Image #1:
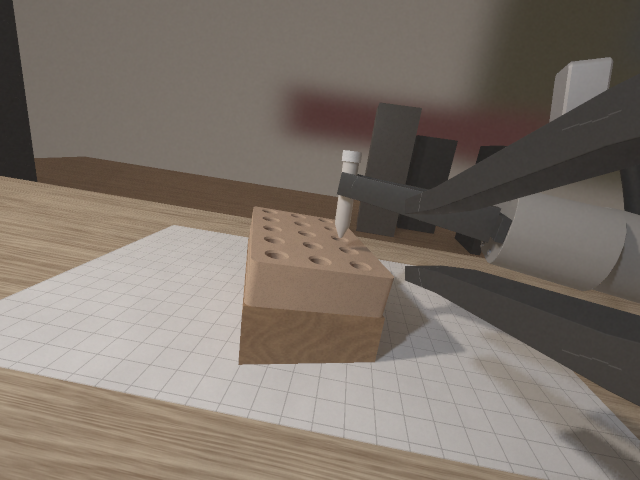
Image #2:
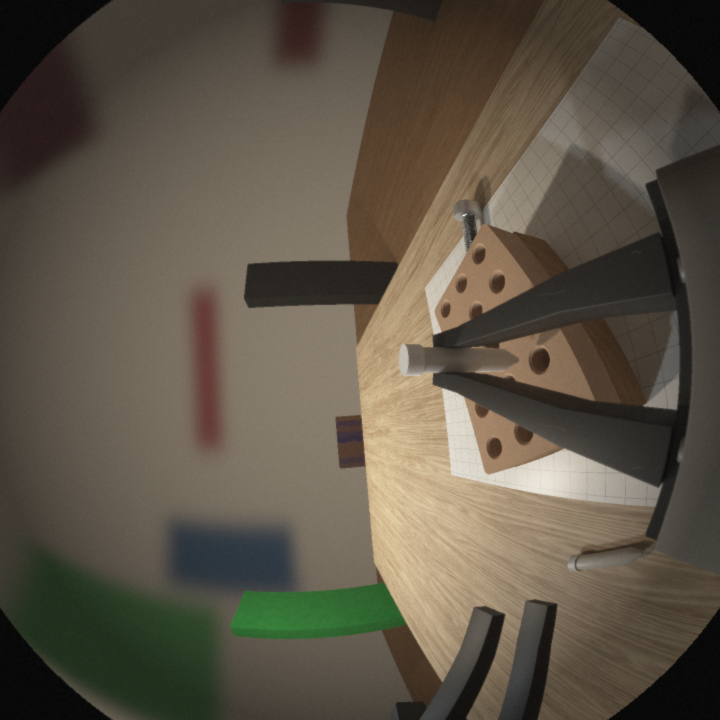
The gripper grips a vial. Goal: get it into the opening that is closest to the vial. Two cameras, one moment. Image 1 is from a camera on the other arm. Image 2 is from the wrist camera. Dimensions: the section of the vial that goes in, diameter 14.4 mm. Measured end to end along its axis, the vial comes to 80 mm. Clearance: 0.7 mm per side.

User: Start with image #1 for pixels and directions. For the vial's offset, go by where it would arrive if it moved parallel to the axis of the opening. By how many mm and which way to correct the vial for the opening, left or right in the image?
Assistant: 11.0 mm right
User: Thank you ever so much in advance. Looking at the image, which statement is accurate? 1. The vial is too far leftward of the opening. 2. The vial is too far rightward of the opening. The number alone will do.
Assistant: 1
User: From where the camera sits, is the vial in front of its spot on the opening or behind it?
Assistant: behind
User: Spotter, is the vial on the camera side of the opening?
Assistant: No
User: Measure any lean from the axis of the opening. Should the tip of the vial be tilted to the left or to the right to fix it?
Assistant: The tip should be tilted to the left.
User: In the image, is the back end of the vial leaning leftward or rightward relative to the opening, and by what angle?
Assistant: Leftward, 5.6°
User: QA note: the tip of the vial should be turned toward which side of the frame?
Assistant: Left
